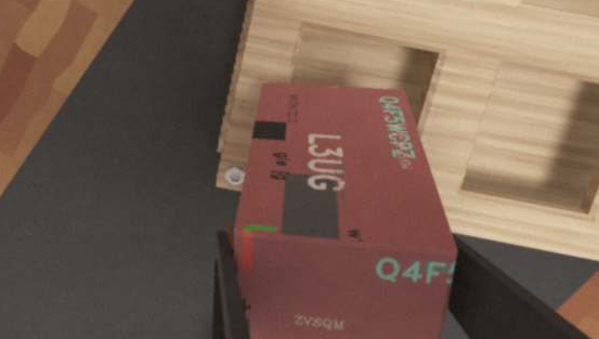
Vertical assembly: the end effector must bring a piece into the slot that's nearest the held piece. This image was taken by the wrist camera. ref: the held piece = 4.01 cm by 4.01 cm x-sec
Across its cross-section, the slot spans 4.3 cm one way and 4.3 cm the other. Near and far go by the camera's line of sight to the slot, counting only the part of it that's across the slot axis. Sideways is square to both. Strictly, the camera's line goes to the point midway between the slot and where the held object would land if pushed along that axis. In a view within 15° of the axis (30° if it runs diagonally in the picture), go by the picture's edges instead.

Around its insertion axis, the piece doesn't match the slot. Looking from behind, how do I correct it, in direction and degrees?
Clockwise by 11°

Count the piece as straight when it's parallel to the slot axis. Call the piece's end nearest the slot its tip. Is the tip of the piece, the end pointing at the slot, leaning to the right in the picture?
Yes

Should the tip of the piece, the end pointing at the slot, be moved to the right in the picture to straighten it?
No

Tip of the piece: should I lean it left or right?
Left.

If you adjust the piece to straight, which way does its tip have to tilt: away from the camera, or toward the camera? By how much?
Away from the camera, 4 degrees

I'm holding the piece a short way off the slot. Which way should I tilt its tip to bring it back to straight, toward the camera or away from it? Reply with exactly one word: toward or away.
away

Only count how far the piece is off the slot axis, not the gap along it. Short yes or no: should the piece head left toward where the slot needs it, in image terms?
No

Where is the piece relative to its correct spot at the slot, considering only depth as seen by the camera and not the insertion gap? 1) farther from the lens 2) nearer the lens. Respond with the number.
1

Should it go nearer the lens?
Yes
